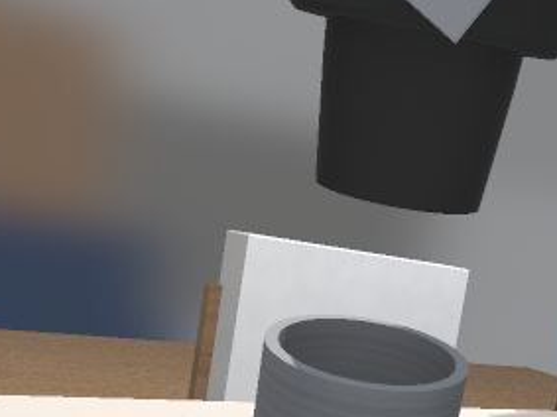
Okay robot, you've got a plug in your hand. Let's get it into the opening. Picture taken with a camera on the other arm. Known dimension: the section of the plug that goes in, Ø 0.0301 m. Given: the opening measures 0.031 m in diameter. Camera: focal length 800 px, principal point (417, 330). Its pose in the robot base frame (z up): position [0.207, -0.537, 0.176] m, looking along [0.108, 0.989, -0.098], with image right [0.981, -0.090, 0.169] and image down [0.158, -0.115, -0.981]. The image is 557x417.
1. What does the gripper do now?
It's lined up and straight, so push it straight in.

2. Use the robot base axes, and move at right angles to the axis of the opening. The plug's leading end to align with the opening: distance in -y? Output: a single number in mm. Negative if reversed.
0.2

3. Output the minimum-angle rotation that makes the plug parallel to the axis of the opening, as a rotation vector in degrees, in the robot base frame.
[-1, 0, 0]

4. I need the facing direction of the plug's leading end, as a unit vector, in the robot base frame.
[0.00, 0.22, -0.98]
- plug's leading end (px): (397, 193)
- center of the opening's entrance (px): (368, 348)
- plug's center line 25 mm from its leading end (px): (426, 32)
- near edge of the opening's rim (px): (362, 381)
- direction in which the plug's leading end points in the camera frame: [-0.18, 0.93, 0.31]
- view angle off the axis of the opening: 70.6°
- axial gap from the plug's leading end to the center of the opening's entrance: 27.2 mm
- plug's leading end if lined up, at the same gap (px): (395, 193)
